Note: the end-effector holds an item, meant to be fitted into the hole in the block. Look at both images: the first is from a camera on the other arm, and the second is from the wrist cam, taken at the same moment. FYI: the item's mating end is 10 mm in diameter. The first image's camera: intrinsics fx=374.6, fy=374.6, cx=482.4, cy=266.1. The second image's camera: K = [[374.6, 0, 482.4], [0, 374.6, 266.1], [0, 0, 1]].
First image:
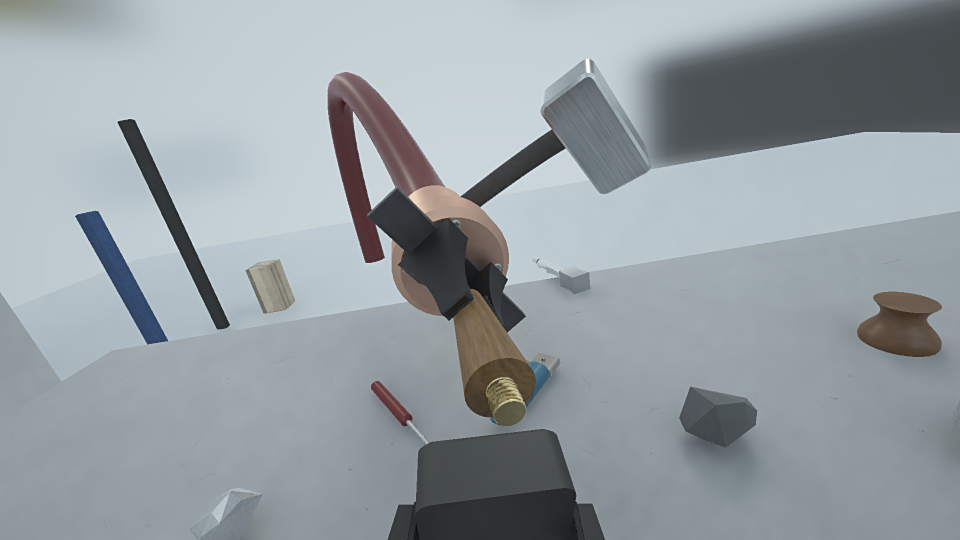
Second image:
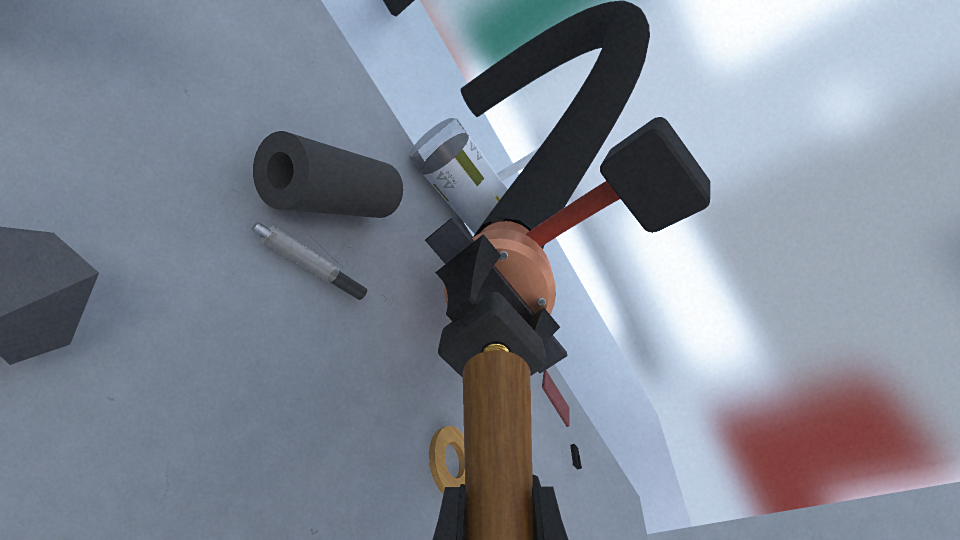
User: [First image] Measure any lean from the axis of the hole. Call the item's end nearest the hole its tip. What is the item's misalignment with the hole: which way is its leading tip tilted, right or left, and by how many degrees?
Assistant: Right, 7 degrees
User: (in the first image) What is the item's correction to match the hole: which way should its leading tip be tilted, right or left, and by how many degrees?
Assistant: Left, 7 degrees
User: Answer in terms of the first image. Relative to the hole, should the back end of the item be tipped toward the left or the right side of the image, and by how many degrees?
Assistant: Toward the right side, 7 degrees
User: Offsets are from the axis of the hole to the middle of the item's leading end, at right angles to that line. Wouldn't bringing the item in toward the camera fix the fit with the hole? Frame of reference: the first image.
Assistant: No
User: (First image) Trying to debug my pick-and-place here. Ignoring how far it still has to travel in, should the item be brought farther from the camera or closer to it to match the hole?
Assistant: Farther
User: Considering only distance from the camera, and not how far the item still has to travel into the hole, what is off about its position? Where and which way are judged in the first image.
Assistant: It is too close to the camera
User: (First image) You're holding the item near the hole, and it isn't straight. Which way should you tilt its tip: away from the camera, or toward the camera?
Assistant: away
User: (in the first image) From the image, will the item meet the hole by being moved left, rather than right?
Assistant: Yes
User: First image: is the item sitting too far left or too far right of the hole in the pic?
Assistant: too far right
